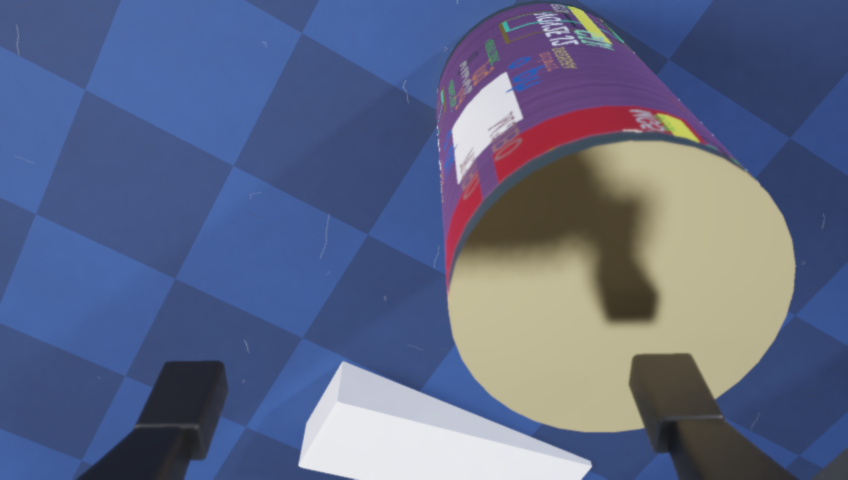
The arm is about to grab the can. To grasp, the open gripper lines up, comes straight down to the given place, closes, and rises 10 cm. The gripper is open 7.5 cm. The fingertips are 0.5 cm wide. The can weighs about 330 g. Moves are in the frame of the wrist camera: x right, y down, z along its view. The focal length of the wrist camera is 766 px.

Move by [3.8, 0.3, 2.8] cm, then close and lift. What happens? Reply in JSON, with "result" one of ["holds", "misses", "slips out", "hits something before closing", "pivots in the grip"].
{"result": "slips out"}

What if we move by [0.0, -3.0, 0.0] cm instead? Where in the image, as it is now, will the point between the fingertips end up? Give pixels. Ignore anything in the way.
[428, 210]

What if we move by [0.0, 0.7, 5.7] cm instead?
[427, 360]

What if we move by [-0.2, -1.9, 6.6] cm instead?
[418, 263]

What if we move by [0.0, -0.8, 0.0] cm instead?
[428, 332]

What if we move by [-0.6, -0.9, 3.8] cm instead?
[403, 307]

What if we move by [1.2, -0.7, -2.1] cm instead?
[503, 350]

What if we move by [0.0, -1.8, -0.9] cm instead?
[428, 277]

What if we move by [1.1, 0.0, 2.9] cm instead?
[476, 350]
